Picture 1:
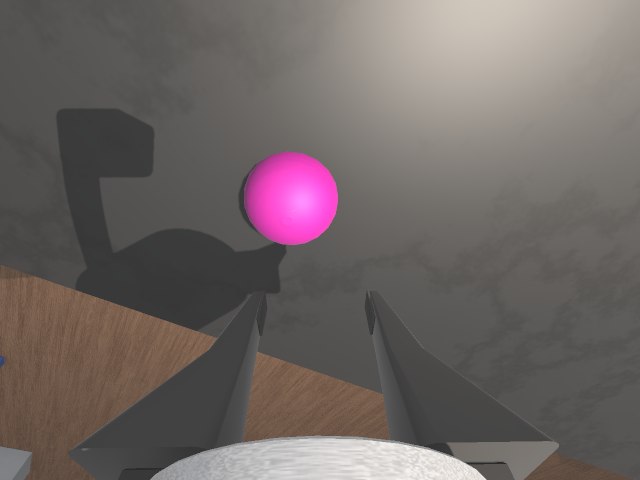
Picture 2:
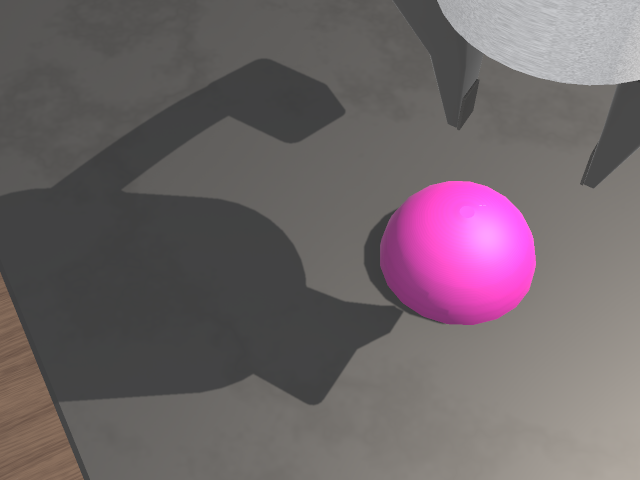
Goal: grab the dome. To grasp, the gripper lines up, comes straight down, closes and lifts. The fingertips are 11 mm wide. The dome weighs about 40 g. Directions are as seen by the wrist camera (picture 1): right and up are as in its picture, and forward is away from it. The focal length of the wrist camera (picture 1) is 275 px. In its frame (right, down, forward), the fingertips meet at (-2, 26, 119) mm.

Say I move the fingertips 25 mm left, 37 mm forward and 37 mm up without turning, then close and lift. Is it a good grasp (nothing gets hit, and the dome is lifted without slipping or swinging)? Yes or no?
No

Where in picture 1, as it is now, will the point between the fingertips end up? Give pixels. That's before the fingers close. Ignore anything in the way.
(272, 219)

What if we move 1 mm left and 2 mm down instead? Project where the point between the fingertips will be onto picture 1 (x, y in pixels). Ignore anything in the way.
(314, 303)

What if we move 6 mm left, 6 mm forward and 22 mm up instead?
(303, 247)

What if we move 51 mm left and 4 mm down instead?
(198, 306)

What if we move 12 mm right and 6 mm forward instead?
(341, 296)
